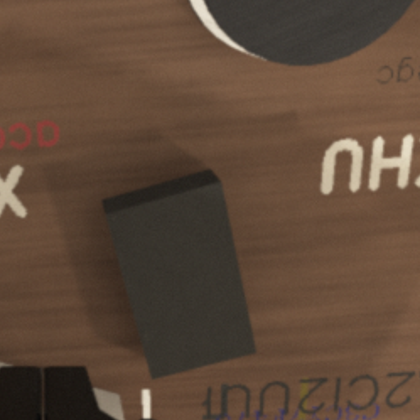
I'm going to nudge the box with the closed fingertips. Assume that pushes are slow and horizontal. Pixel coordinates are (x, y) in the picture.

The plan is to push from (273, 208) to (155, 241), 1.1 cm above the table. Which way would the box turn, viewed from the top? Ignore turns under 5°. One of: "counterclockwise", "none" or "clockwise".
counterclockwise
